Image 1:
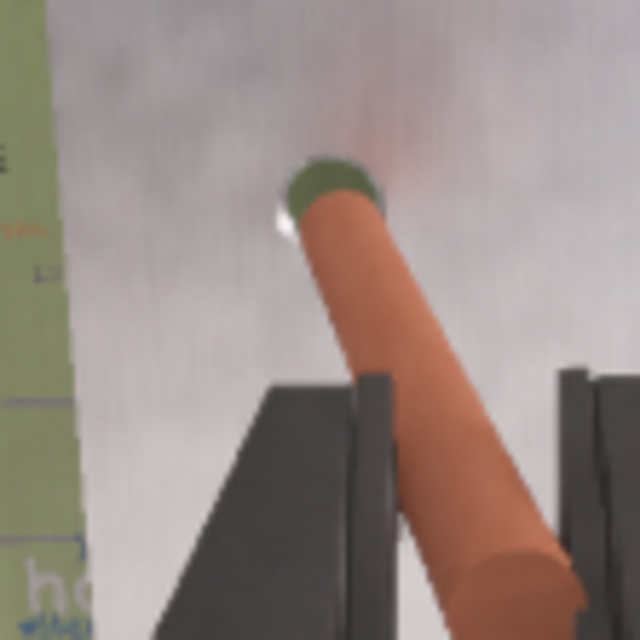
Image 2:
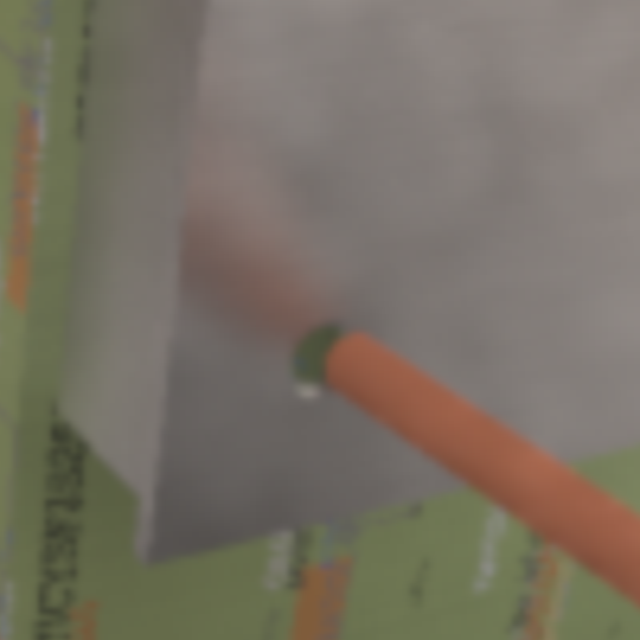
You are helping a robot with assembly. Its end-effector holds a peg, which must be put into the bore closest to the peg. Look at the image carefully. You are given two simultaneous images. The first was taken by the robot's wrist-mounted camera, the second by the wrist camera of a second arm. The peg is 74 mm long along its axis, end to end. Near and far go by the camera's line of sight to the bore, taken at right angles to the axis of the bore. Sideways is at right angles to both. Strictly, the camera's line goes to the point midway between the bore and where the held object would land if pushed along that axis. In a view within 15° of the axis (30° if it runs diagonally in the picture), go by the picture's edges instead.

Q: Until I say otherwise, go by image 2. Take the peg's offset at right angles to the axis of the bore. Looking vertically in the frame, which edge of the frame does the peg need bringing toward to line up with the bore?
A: The bottom edge

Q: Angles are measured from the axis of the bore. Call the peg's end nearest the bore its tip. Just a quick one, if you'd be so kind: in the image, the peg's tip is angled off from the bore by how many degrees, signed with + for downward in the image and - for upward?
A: +4°

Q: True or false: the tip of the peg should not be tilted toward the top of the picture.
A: False

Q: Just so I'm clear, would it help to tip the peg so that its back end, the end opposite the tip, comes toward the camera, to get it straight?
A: No
